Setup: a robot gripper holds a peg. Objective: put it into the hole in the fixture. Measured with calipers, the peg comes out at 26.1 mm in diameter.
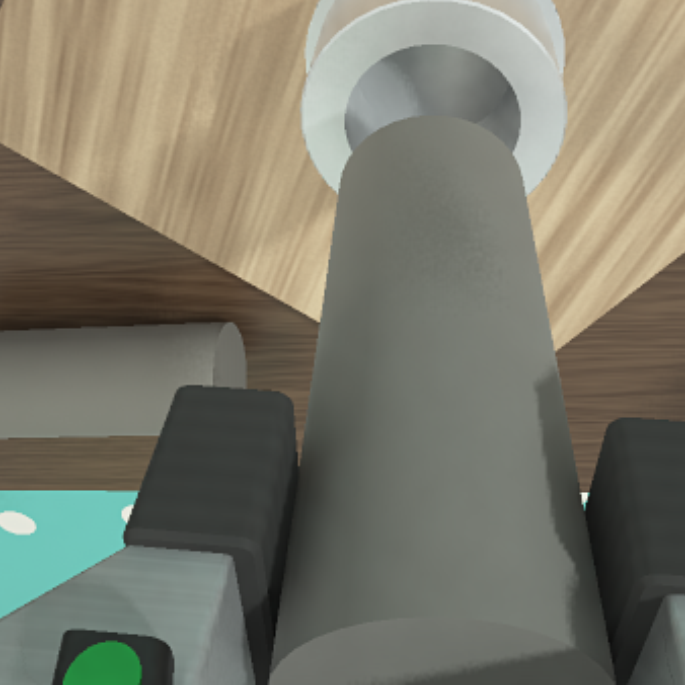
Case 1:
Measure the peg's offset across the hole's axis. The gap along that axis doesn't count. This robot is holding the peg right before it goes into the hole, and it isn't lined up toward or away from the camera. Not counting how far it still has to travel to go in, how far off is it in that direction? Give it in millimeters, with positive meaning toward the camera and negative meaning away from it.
-4.8 mm
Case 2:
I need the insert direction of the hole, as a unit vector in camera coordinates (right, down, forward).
[0.07, -0.59, 0.80]
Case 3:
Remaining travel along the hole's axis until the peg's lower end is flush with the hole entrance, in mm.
11.5 mm
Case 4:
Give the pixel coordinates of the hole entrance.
(431, 125)
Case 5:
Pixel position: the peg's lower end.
(430, 195)
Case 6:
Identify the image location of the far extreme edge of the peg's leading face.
(429, 266)
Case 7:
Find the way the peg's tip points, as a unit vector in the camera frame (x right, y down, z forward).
[0.05, -0.59, 0.80]
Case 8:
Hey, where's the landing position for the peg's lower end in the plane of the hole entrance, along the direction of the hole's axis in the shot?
(431, 153)
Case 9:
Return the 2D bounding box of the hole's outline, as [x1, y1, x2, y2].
[344, 44, 520, 197]
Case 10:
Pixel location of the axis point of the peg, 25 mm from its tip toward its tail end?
(433, 317)
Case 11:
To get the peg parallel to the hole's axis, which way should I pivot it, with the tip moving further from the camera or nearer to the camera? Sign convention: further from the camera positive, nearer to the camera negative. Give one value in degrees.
0
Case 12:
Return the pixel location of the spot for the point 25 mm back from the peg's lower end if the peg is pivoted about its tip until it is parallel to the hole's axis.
(428, 317)
